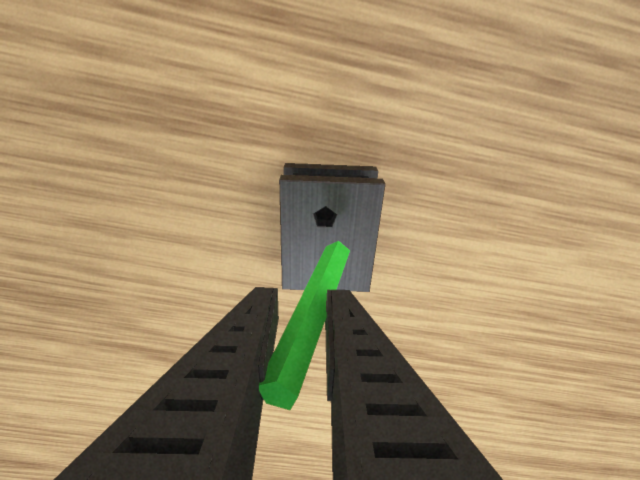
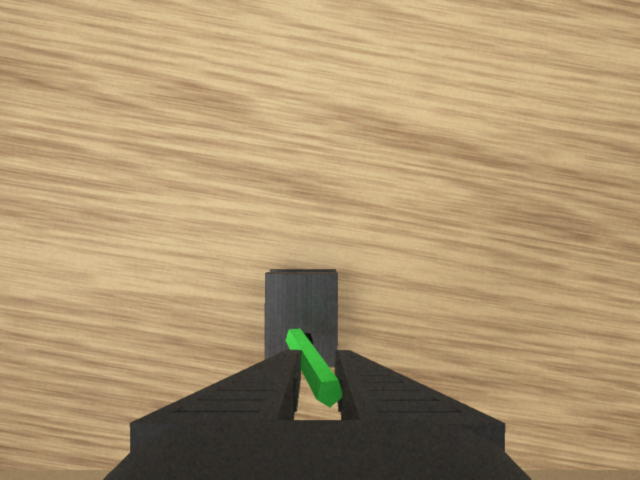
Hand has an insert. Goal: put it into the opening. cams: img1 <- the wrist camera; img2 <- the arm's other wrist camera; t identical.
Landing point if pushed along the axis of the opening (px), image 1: (335, 233)
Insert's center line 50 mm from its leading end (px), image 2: (328, 391)
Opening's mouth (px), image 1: (325, 217)
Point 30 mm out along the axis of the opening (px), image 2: (301, 367)
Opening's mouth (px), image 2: (305, 340)

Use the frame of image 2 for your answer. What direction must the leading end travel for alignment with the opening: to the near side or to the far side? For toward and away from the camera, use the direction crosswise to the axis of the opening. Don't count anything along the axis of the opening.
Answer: Far side
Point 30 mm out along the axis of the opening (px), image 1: (326, 267)
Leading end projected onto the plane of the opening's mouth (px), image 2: (296, 328)

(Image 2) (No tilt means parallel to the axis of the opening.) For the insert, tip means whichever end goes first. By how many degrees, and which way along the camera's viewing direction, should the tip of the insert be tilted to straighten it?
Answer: 3.0° toward the camera
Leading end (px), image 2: (294, 336)
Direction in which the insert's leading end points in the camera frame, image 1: [0.26, -0.47, 0.84]

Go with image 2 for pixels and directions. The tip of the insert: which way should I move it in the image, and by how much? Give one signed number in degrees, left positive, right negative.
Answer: -14.8°

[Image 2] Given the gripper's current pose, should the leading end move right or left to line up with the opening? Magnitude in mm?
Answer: Right, 4.9 mm
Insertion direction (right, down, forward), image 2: [-0.01, -0.01, 1.00]
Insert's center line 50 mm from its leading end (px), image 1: (279, 390)
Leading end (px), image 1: (337, 251)

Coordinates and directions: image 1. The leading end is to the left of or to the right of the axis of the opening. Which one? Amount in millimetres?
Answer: Right, 3.3 mm

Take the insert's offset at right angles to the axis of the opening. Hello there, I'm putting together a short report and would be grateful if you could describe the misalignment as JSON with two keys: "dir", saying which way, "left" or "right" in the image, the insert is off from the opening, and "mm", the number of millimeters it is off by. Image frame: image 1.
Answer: {"dir": "right", "mm": 3.3}
